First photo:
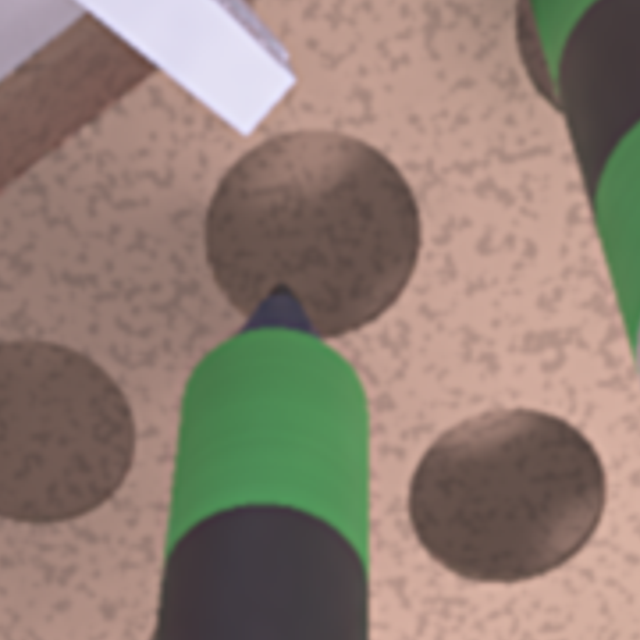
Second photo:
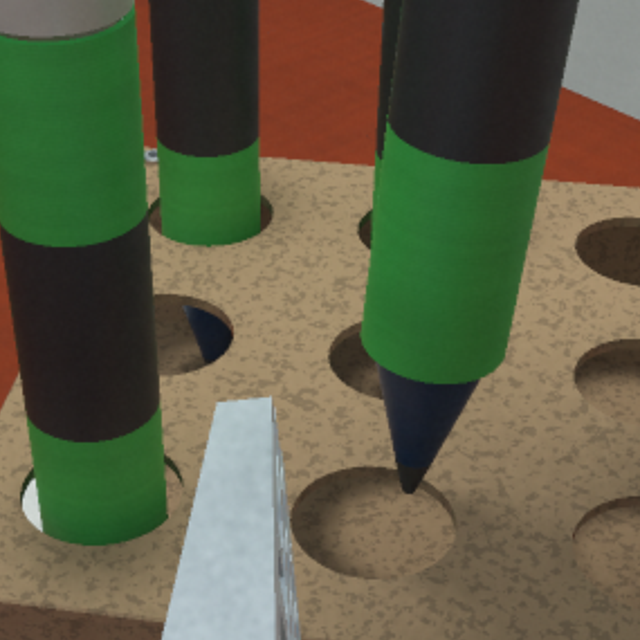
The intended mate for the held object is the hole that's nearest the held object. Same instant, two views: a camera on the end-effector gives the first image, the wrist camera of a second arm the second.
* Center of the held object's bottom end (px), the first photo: (281, 290)
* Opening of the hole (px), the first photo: (312, 238)
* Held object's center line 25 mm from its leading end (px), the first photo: (275, 410)
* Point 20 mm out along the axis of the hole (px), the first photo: (316, 319)
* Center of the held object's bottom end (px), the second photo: (408, 489)
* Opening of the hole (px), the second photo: (373, 520)
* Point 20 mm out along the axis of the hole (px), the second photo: (380, 412)
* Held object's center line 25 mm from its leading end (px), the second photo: (432, 345)
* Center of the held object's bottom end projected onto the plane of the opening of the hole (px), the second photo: (405, 521)
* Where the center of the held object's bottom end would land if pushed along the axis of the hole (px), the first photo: (281, 265)

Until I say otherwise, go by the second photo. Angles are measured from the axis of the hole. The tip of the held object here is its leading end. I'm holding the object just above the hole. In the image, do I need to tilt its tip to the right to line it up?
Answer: Yes

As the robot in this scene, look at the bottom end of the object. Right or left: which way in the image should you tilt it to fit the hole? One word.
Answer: right

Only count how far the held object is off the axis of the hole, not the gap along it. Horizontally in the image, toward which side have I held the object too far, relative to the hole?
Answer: The right.

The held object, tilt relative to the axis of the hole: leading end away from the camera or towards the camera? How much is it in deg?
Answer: 0.9 deg towards

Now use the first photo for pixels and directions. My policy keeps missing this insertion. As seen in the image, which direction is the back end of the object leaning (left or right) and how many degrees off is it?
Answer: Left, 2.3 degrees

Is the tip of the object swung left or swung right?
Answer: It's swung right.
